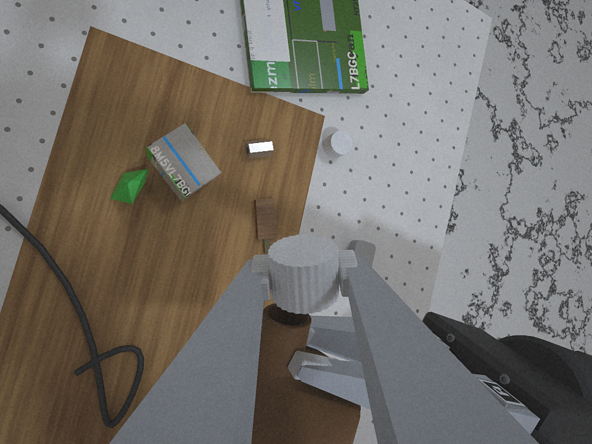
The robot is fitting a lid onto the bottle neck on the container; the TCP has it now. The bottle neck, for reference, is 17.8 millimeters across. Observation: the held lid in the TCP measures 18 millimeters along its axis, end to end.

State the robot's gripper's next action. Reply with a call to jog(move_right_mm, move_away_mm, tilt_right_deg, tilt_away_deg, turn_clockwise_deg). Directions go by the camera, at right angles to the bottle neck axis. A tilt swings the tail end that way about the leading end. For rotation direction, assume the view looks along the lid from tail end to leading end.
jog(-4.8, -0.5, 13, 10, 0)

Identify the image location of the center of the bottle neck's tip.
[287, 314]

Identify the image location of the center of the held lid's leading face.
[305, 293]

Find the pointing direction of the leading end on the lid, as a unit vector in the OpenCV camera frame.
[0.06, 0.92, 0.40]

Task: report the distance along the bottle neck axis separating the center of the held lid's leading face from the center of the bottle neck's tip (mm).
9.2 mm

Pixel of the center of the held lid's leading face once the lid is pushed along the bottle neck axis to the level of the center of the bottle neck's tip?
[300, 316]
